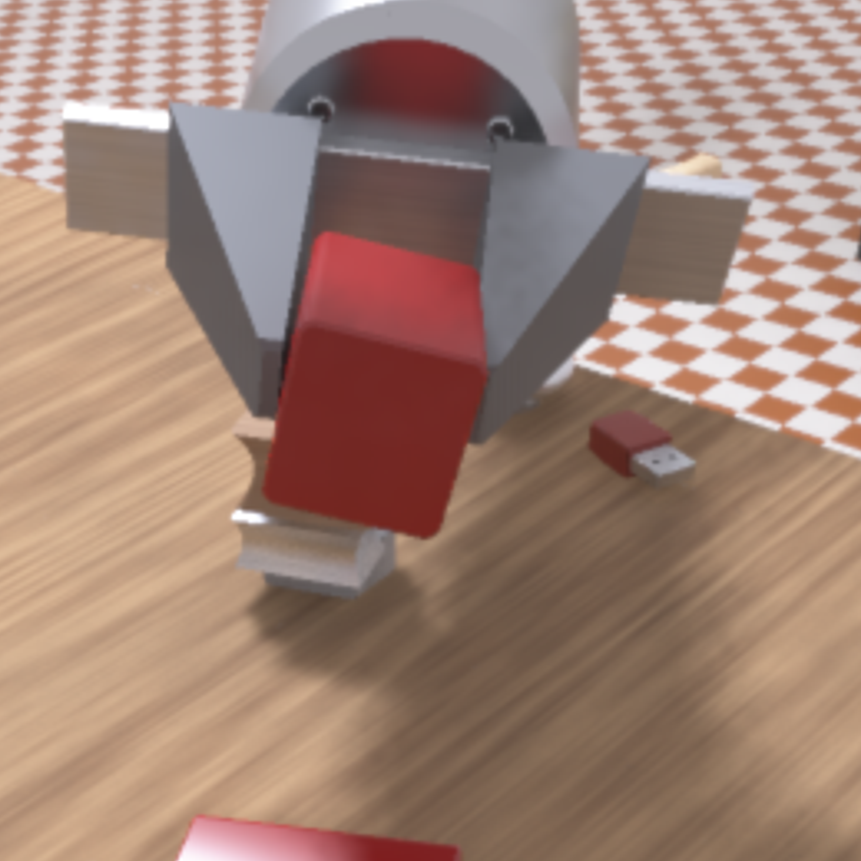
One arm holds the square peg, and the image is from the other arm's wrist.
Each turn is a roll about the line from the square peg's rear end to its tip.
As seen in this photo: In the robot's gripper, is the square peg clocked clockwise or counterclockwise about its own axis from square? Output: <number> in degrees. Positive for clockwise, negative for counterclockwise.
+7
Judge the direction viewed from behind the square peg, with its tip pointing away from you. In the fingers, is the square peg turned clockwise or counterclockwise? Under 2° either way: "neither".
counterclockwise
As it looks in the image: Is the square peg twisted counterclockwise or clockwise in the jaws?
clockwise
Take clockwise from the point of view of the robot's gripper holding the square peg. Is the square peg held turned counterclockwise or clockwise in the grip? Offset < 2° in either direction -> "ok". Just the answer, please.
counterclockwise
